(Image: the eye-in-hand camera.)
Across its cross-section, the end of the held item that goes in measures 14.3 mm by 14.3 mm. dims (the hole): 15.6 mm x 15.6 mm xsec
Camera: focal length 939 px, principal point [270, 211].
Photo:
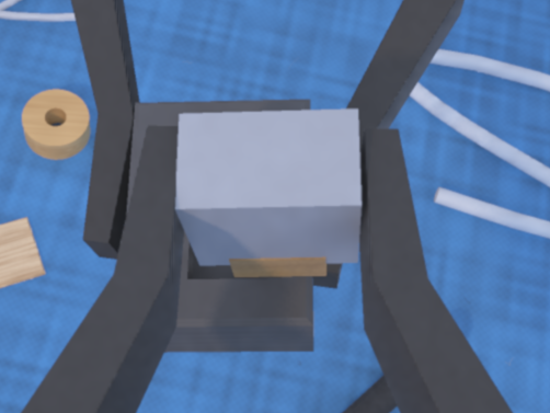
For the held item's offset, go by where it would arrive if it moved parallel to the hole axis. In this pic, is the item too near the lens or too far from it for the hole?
Too near
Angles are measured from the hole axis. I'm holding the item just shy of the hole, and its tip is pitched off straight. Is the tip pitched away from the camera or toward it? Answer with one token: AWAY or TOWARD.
AWAY
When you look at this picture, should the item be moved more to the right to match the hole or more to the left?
left
